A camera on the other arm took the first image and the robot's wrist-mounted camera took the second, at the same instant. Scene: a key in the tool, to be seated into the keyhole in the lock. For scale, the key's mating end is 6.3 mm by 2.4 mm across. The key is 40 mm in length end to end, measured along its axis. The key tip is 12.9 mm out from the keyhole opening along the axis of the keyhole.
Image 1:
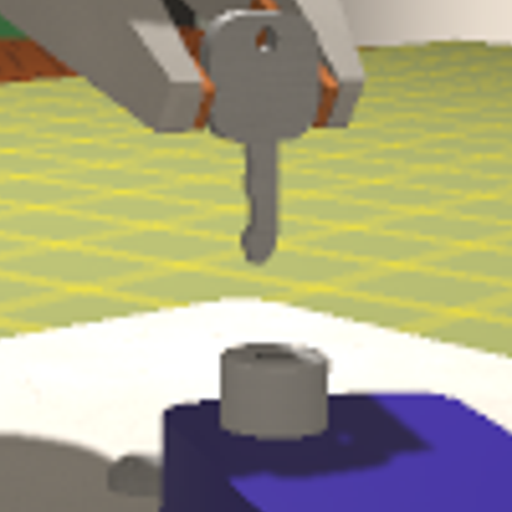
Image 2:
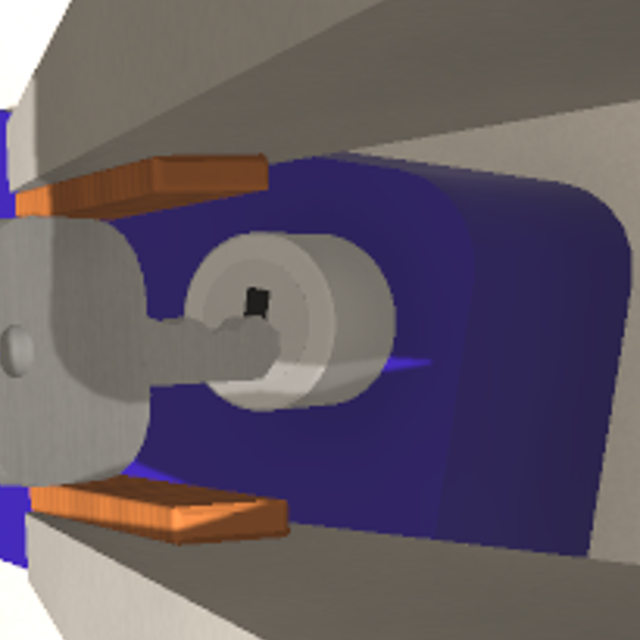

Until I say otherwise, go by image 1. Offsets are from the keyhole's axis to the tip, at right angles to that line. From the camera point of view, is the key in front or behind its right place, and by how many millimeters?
Behind, 10 mm
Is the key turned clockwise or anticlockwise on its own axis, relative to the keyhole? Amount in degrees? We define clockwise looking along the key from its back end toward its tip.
13° anticlockwise
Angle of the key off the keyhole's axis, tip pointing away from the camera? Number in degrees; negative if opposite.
0
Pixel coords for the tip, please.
[256, 263]
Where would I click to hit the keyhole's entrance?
[275, 354]
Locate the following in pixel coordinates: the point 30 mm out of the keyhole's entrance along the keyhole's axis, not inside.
[281, 168]
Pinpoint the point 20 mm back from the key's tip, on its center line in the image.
[259, 140]
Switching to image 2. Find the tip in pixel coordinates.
[268, 343]
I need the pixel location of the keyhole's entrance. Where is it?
[254, 321]
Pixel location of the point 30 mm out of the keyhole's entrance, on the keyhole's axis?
[57, 327]
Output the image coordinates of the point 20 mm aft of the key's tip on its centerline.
[130, 347]
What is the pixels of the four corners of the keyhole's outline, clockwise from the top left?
[248, 286], [270, 291], [261, 357], [238, 351]
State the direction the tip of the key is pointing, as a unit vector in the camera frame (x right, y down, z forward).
[0.72, 0.03, 0.70]
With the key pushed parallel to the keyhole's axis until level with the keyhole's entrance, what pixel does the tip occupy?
[345, 339]
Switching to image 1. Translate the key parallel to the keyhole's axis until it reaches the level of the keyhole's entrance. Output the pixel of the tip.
[254, 340]
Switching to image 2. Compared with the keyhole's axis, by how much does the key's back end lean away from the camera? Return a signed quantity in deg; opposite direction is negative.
0
